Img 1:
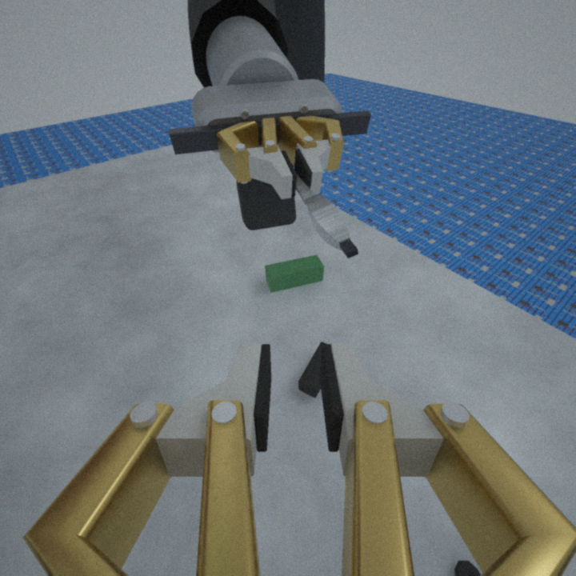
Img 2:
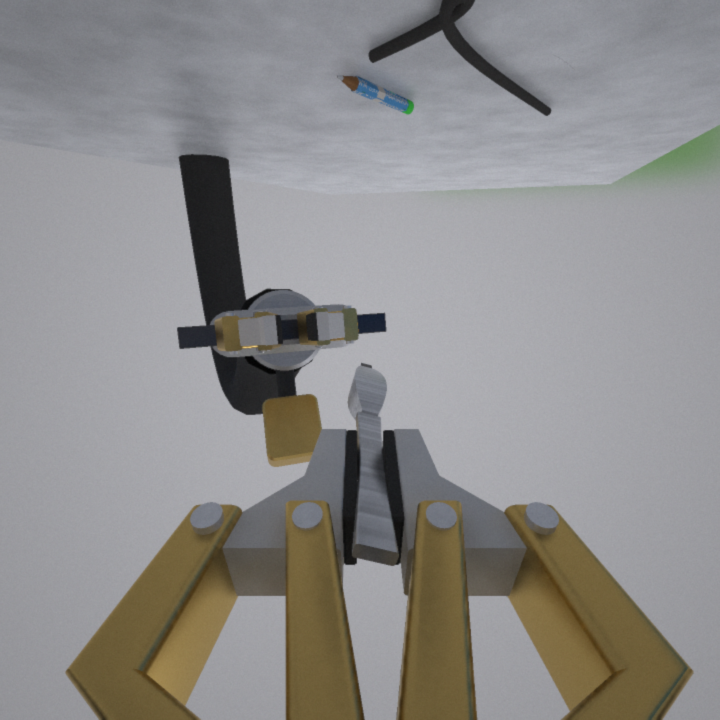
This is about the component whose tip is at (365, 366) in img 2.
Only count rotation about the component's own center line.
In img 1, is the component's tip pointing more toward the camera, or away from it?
toward
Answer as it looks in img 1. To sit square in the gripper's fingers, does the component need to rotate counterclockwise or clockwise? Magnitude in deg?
clockwise, 15.6°
